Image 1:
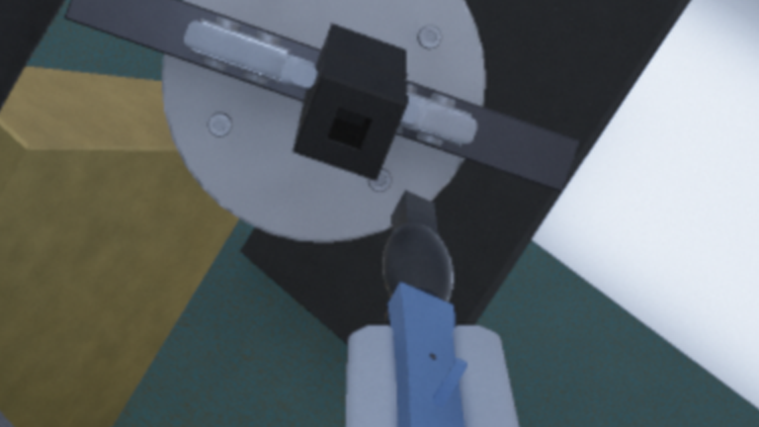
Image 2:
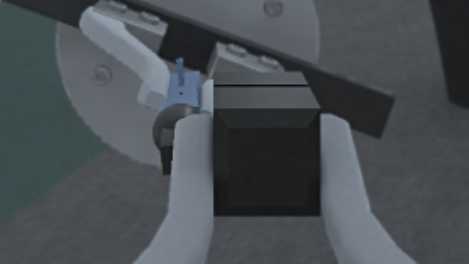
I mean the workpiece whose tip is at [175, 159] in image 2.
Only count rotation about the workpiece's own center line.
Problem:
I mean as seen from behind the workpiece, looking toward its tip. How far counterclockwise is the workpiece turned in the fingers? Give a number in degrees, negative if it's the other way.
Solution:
-26.4

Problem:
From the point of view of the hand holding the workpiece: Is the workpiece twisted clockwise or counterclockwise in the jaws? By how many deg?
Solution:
26.4 degrees clockwise

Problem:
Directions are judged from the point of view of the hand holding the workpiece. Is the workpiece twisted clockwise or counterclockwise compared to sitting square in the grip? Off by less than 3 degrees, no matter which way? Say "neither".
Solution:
clockwise

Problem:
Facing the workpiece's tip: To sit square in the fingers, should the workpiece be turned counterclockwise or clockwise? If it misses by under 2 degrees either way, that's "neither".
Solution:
clockwise
